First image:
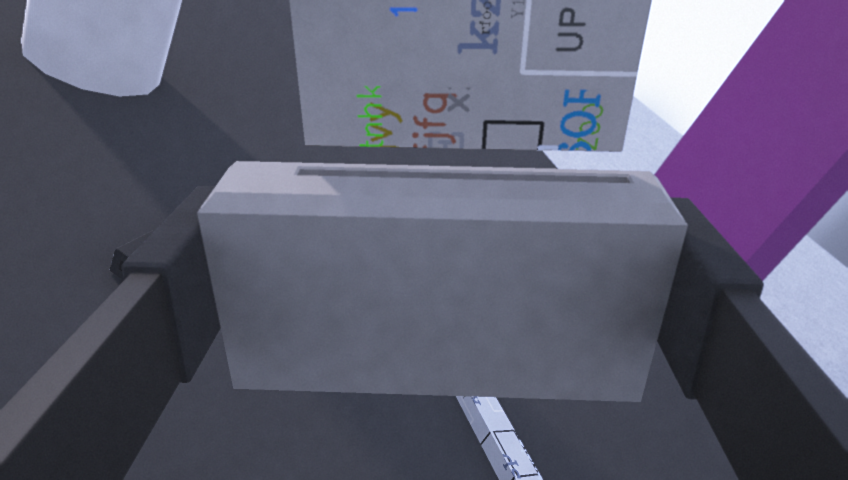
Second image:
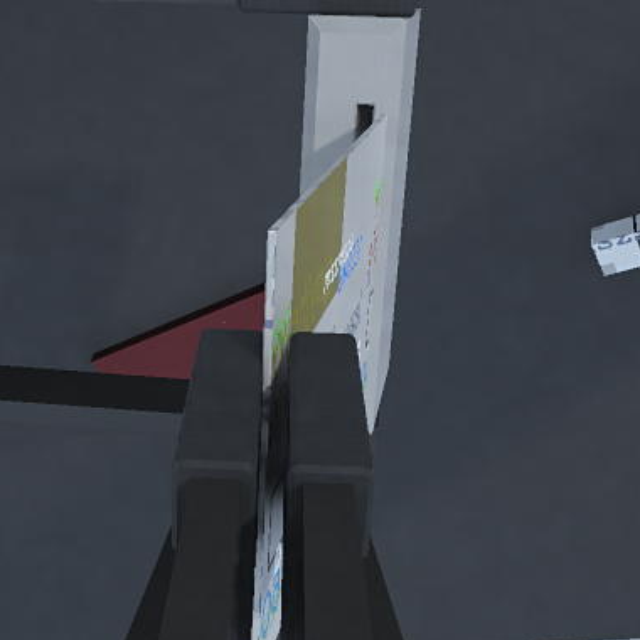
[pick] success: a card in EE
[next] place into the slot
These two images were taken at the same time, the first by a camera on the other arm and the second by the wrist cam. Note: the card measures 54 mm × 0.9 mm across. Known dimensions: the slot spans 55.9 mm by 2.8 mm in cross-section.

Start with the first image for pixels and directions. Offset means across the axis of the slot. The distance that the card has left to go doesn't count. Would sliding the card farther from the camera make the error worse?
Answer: Yes
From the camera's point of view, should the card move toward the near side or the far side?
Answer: Toward the near side.
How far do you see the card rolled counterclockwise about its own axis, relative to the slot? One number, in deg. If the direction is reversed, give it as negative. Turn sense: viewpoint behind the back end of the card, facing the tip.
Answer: 0
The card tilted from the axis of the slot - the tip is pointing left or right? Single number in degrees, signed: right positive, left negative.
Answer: 0
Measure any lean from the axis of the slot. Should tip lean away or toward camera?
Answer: toward
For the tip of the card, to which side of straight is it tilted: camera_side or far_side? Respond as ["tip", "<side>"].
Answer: ["tip", "far_side"]
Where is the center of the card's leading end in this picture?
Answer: (462, 148)
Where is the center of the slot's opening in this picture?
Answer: (462, 174)
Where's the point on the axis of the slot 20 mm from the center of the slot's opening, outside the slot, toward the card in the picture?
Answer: (468, 55)
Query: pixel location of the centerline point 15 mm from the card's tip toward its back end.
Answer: (466, 61)
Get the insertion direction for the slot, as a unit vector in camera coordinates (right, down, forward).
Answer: [-0.01, 0.85, 0.52]
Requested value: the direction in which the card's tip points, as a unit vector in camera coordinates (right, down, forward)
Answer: [-0.01, 0.83, 0.55]
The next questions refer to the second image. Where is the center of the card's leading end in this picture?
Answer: (372, 269)
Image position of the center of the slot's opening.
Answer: (353, 263)
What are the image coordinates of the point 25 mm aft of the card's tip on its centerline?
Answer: (350, 310)
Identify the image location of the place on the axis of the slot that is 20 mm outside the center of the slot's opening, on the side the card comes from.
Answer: (339, 294)
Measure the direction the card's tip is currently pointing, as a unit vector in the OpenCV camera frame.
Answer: [0.26, -0.38, 0.89]
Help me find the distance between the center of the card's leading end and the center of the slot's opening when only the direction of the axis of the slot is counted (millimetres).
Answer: 3.2
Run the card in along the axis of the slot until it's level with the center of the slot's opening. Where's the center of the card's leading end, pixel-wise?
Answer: (374, 264)
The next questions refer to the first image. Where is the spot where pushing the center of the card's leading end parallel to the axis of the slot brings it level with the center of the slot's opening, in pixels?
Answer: (461, 165)
